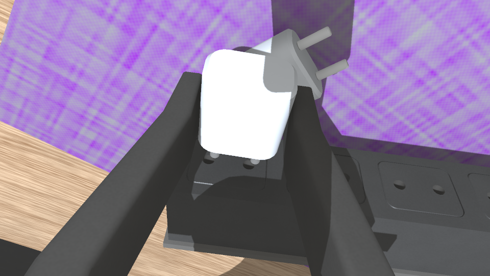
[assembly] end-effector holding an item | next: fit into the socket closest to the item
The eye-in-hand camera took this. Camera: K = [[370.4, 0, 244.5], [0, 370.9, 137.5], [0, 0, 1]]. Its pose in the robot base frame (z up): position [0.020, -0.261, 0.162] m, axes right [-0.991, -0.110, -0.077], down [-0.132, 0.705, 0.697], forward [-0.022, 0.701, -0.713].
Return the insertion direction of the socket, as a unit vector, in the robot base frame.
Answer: [0.00, 1.00, 0.00]

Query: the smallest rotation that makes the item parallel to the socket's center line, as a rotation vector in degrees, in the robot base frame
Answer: [6, 0, 2]

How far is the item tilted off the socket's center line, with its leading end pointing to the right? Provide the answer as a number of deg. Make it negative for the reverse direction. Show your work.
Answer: Leading end at (234, 158)
50 mm back along its center line: (250, 77)
If it were straight, that would be at (246, 68)
The difference has a component of 4.4 px to the right
At about 2.72 px/mm, that's 4.4 / 2.72 = 1.6 mm
Its rear end leans asin(1.6 / 50) = 2° that way, so its leading end points to the left
Answer: -2

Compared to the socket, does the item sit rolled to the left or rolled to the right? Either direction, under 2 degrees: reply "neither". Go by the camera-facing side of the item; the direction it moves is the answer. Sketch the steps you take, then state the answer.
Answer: Across its leading end, its midline runs from (210, 154) to (259, 161)
Matched to the socket, that would run from (210, 154) to (259, 161)
So it's rolled about 0°
Answer: neither

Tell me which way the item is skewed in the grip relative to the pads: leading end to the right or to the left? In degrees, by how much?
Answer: 3 degrees left

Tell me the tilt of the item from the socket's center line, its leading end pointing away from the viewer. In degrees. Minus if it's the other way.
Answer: +6

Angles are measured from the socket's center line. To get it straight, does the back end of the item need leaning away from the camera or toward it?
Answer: Away from the camera

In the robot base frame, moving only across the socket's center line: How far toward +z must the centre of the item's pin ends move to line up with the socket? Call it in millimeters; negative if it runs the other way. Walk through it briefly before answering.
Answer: Move to the right ≈ -2.6 mm, along [-1.00, 0.00, -0.01]
Move away from the viewer ≈ -0.7 mm, along [0.01, 0.00, -1.00]
z: -2.6 × -0.01 + -0.7 × -1.0 = 0.7 mm
Answer: +0.7

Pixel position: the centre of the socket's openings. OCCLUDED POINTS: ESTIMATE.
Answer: (228, 162)

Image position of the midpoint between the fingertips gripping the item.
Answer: (244, 103)

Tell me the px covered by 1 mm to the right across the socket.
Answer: 2.1

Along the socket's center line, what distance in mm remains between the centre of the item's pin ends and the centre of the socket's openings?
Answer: 2.6 mm

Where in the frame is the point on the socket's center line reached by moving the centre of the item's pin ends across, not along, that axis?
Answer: (229, 158)

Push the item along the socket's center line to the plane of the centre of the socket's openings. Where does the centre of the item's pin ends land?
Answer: (234, 161)
